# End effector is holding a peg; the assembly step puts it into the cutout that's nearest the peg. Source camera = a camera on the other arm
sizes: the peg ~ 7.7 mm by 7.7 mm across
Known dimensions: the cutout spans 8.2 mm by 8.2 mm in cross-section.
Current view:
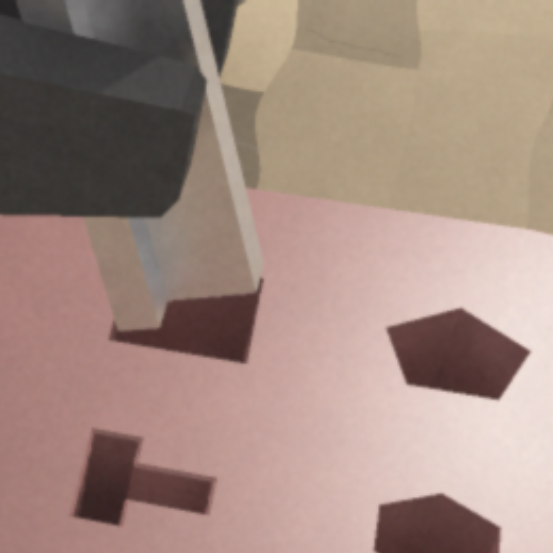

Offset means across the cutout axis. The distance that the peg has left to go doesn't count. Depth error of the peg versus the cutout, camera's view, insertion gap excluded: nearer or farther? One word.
farther

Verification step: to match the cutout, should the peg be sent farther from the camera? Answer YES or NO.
NO

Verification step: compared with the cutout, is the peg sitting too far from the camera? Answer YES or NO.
YES

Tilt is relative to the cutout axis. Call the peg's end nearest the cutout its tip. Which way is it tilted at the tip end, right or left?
right

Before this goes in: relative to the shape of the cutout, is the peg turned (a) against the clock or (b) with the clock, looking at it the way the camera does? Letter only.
b
